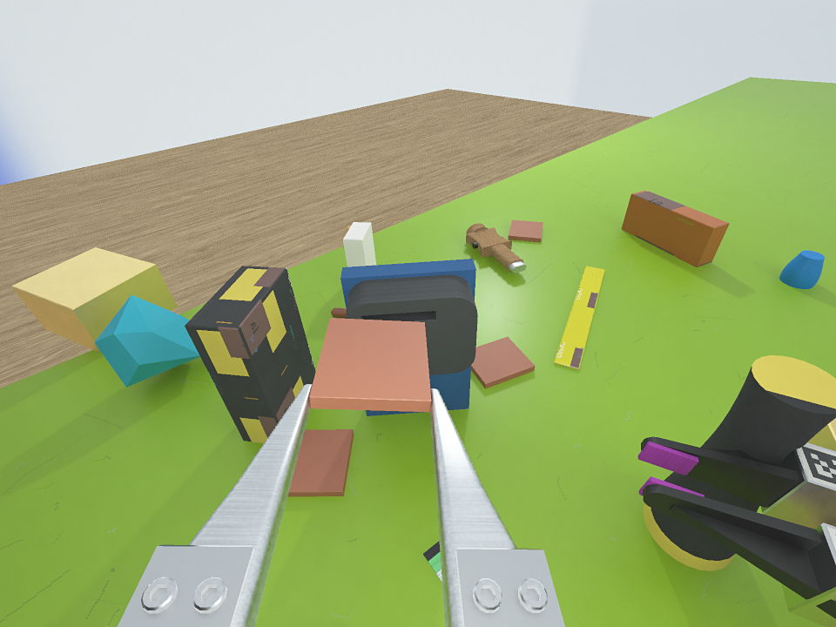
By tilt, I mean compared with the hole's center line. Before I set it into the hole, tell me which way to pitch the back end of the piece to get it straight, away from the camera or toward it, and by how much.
Away from the camera by 4°
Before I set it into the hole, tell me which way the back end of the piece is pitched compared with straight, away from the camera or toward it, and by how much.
Toward the camera by 4°
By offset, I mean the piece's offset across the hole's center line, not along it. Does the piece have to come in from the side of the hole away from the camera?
No
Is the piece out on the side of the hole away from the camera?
No
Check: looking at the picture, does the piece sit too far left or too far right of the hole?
Too far left
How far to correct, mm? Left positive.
-8 mm
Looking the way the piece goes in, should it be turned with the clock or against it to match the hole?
Against it
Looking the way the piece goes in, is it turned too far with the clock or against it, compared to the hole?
With it
